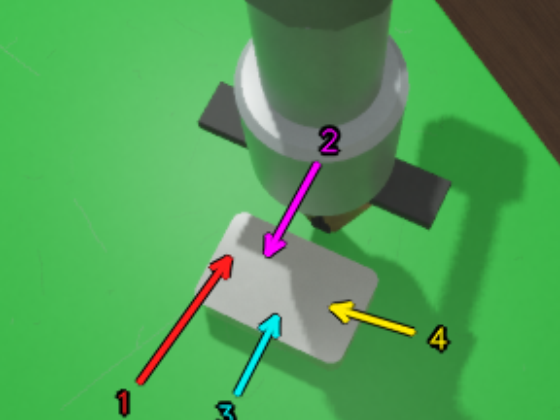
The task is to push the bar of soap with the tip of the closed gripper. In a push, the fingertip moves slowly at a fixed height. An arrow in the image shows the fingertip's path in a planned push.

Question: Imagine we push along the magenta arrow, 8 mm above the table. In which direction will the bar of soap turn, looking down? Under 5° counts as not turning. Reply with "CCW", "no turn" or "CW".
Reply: CCW
